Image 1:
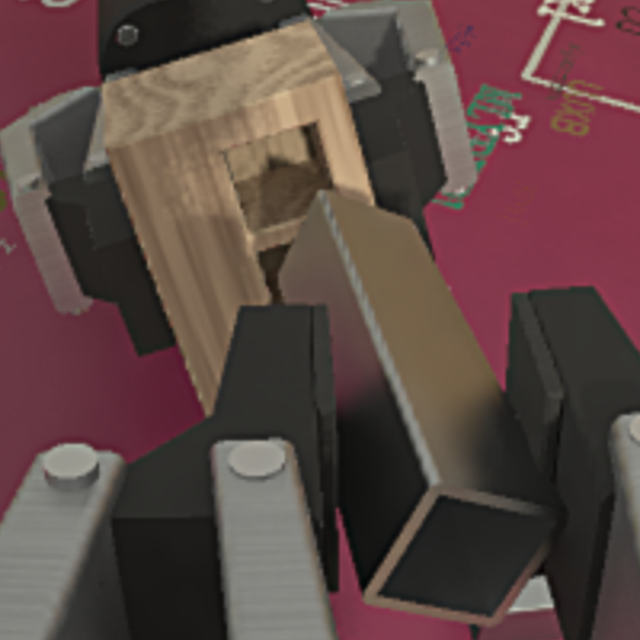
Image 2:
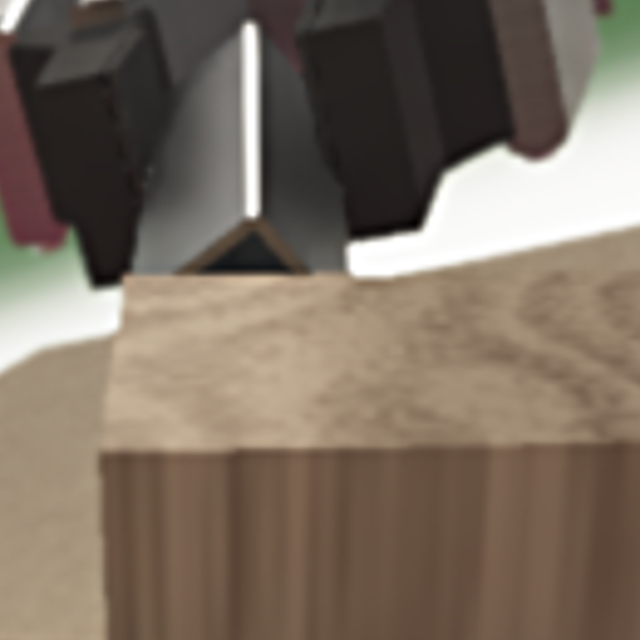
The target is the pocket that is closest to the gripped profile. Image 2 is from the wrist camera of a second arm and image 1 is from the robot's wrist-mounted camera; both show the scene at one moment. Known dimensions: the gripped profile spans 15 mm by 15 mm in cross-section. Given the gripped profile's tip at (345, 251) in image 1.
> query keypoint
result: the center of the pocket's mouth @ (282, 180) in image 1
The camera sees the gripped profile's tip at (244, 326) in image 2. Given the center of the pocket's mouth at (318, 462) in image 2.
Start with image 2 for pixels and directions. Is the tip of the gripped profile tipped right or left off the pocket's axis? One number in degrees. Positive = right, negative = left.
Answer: -1
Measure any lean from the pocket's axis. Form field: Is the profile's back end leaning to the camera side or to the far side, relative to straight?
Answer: The back end leans 3° to the camera side.
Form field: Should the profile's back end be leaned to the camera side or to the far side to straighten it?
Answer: The back end should be leaned 3° to the far side.
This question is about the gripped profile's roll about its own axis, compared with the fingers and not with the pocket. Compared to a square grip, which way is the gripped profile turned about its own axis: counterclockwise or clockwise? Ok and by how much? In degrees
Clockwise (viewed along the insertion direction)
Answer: 26° clockwise
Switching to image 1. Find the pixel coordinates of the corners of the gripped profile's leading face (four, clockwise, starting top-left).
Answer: (319, 187), (416, 221), (371, 311), (274, 280)
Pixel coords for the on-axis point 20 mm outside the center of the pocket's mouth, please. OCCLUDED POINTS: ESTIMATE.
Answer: (304, 240)
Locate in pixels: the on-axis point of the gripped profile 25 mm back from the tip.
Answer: (382, 344)
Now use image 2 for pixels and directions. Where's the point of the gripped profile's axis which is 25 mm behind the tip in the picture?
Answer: (244, 222)
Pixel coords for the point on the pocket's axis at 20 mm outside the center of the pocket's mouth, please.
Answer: (305, 356)
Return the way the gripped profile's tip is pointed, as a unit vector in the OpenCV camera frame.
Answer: [-0.03, 0.34, -0.94]
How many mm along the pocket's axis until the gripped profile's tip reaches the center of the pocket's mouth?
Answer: 26.6 mm
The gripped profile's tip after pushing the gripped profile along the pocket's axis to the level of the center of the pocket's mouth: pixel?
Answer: (249, 461)
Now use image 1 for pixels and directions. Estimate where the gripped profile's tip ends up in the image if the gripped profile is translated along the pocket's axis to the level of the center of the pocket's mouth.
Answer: (311, 170)
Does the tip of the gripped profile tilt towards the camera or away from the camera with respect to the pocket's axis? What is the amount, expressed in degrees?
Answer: 3° away
